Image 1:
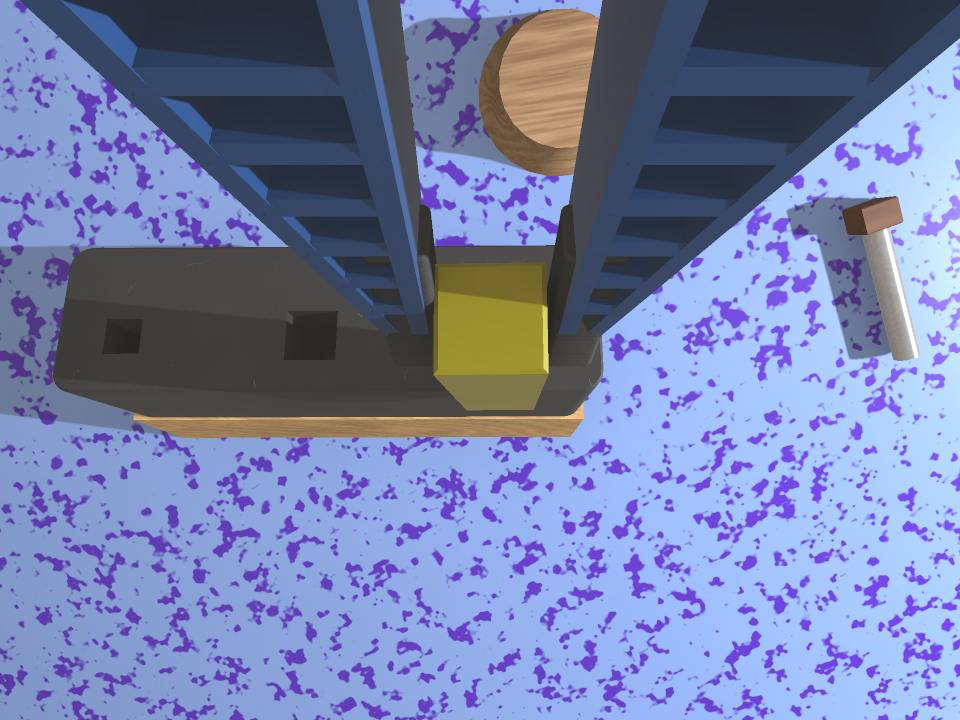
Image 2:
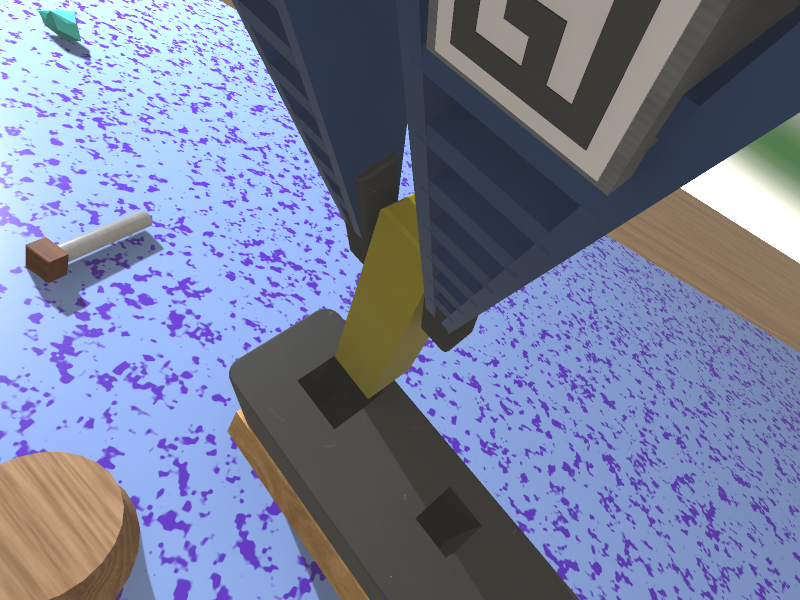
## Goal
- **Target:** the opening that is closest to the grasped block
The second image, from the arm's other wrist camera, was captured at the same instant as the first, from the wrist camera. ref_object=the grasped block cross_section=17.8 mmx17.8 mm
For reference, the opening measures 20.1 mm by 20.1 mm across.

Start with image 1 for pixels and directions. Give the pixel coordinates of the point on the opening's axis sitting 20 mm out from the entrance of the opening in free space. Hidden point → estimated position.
[502, 311]
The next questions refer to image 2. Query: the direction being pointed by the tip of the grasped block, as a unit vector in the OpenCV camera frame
[-0.24, 0.52, 0.82]
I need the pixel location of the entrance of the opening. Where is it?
[341, 386]
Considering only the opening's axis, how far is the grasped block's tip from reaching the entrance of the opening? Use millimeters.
1.5 mm
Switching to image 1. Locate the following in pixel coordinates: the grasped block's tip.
[499, 377]
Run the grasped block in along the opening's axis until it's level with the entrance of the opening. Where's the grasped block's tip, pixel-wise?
[499, 378]
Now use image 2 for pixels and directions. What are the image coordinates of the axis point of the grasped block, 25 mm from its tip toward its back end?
[388, 329]
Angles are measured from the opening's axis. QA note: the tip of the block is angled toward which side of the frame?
Left
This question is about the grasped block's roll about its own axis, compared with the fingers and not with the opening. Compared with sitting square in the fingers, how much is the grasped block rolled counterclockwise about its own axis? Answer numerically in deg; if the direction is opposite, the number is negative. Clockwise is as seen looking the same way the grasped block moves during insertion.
0
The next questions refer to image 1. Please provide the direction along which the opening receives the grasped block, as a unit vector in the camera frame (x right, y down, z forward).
[0.01, 0.24, 0.97]
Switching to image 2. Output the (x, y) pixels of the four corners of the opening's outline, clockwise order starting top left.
[297, 380], [347, 347], [384, 392], [334, 429]
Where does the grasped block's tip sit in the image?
[371, 364]
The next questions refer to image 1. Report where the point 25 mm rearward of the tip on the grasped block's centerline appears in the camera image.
[497, 363]
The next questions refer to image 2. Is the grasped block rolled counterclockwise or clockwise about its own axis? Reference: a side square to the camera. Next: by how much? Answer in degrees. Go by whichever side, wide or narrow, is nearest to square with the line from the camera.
28° clockwise
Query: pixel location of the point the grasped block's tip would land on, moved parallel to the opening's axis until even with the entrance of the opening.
[371, 366]
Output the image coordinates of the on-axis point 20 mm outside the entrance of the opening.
[344, 361]
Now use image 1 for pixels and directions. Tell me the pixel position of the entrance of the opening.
[500, 334]
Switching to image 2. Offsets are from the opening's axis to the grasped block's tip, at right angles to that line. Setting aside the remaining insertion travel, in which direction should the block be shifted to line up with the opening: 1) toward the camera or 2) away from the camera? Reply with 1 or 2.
1
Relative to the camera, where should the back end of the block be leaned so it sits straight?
Toward the camera
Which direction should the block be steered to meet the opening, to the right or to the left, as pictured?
It should be steered to the left.
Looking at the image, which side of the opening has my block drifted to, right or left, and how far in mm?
Right, 8.5 mm
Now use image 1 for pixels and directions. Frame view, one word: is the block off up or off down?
down
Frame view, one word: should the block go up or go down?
up
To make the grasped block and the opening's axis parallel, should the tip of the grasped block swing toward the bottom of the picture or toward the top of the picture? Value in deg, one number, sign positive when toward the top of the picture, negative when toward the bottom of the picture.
-5
